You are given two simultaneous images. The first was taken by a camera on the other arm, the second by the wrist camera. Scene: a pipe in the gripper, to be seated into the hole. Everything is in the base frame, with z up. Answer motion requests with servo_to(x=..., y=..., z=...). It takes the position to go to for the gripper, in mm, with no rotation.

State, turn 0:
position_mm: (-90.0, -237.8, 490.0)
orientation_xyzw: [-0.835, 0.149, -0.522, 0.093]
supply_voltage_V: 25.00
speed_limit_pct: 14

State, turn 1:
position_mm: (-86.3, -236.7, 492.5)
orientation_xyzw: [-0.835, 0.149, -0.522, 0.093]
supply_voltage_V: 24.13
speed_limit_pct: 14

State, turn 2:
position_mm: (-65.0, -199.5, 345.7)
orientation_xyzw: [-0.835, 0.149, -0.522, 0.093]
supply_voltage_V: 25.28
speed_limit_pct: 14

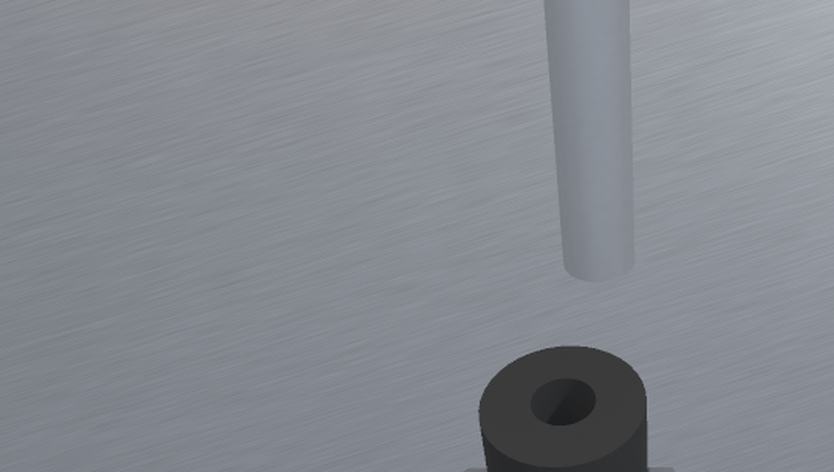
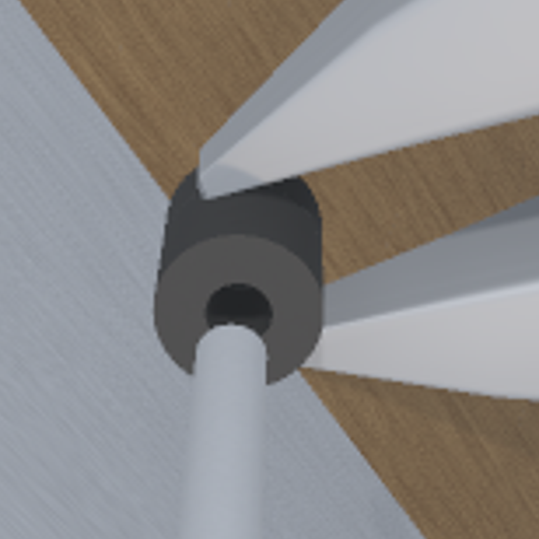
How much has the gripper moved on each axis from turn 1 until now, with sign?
(21.3, 37.2, -146.8)

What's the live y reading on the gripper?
-199.5 mm
